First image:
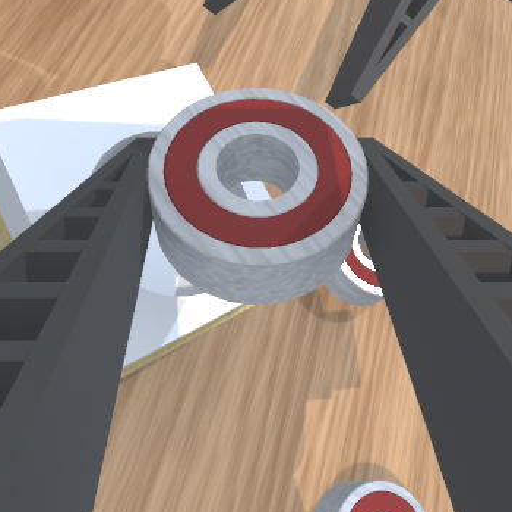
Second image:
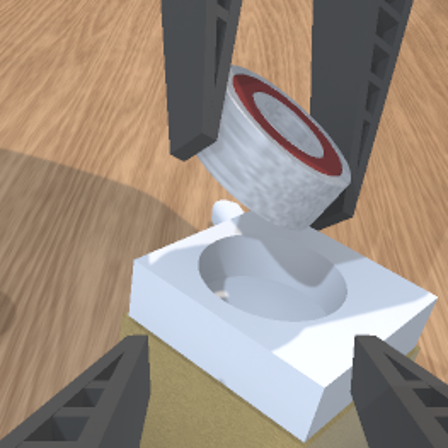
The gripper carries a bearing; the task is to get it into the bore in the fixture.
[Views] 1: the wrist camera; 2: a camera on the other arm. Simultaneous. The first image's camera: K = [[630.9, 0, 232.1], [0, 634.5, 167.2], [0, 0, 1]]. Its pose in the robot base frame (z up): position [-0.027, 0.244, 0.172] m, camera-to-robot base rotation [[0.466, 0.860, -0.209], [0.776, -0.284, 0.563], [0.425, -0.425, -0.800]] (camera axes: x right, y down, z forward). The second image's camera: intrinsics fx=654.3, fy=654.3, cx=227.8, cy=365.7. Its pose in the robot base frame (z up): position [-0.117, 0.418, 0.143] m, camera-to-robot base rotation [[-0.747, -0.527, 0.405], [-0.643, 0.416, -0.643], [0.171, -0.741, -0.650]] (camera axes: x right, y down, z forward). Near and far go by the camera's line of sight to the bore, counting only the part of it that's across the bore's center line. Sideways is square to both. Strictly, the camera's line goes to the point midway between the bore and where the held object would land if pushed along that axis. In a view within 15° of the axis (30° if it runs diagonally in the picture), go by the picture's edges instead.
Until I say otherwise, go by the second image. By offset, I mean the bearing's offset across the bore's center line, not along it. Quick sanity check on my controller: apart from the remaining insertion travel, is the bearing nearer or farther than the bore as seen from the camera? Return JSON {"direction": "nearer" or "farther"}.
{"direction": "farther"}
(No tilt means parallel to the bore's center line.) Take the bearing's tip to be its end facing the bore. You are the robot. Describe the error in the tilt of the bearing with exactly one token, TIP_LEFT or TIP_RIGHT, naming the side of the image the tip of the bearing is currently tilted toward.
TIP_LEFT
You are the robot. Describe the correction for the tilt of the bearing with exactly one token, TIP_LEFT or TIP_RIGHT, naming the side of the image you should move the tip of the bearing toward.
TIP_RIGHT
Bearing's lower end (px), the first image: x=255, y=211
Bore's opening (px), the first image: x=173, y=209
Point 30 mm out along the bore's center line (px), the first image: x=237, y=141
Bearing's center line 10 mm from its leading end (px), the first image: x=257, y=176
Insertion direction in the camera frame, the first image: [-0.42, 0.42, 0.80]
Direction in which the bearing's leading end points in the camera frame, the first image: [0.00, 0.61, 0.79]
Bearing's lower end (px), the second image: x=251, y=170
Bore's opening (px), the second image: x=273, y=274
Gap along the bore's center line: 21.9 mm
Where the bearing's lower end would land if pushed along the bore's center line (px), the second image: x=233, y=256
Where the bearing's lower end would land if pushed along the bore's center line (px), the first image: x=205, y=252
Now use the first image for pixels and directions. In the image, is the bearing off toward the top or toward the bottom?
Bottom
